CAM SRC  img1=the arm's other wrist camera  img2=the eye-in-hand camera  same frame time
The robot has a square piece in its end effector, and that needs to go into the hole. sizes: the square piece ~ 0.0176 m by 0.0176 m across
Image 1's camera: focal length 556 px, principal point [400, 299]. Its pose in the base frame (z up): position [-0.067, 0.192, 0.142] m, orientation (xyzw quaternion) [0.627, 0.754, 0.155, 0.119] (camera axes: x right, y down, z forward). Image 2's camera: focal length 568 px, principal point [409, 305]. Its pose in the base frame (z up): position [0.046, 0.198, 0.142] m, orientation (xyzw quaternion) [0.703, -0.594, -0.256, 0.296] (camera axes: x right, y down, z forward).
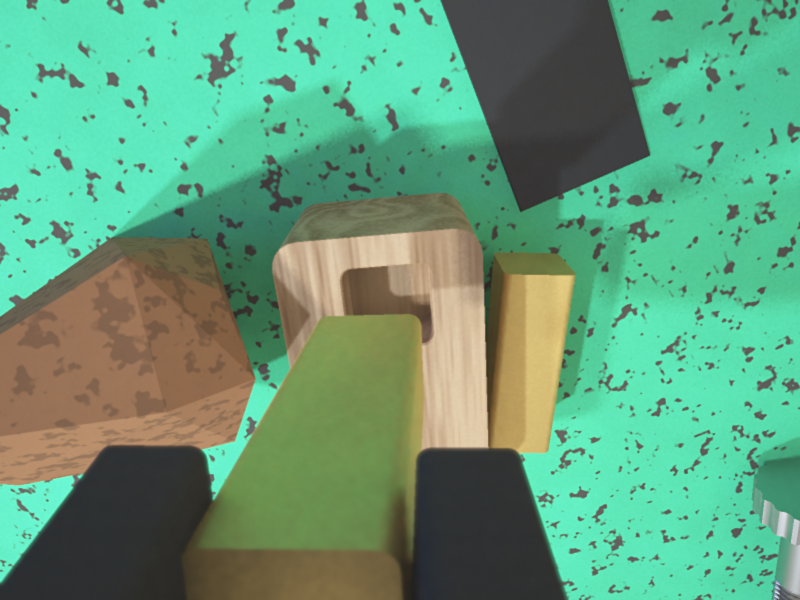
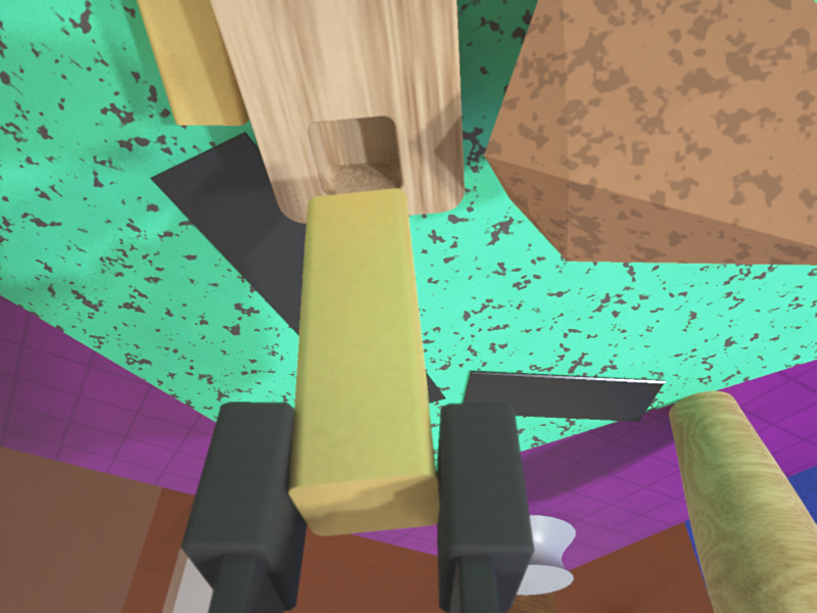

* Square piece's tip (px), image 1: [371, 363]
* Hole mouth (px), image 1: [388, 307]
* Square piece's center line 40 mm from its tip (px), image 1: [325, 530]
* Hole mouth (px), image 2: [356, 159]
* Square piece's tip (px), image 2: [362, 229]
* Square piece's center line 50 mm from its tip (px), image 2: [369, 491]
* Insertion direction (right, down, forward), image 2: [0.01, -0.72, 0.69]
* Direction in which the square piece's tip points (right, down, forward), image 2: [-0.07, -0.76, 0.64]
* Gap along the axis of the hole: 24 mm
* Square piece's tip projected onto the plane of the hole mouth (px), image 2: [369, 159]
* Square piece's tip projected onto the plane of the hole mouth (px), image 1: [375, 307]

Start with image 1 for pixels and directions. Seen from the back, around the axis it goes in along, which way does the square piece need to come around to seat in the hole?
Counterclockwise

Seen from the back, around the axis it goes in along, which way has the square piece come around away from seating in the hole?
Clockwise

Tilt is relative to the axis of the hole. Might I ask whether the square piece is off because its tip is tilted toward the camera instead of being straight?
No

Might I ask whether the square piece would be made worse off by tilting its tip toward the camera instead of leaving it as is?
No

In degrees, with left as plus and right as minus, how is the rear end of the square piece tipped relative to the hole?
+5°

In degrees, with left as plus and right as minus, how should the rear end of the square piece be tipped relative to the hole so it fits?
-5°

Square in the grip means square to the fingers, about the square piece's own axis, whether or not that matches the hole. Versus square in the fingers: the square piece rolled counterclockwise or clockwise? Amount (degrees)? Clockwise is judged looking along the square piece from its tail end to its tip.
Counterclockwise, 4 deg

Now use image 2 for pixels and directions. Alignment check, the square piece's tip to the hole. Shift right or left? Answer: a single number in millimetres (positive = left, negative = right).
3

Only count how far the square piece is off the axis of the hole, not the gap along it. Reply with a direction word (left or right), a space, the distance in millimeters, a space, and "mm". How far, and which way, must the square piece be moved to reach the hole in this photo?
left 3 mm
